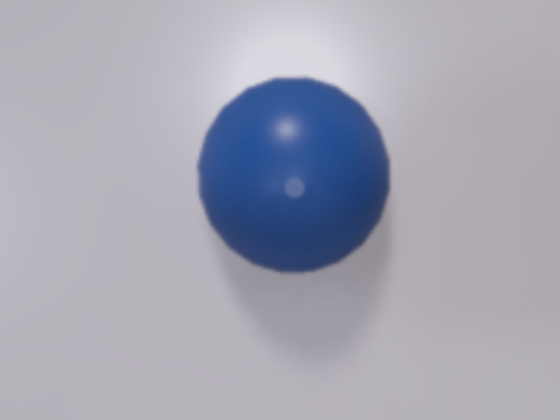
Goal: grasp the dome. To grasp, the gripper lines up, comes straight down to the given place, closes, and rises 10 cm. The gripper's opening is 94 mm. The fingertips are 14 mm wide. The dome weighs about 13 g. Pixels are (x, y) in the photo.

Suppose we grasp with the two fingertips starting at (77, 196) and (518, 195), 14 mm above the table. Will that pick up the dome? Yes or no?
No
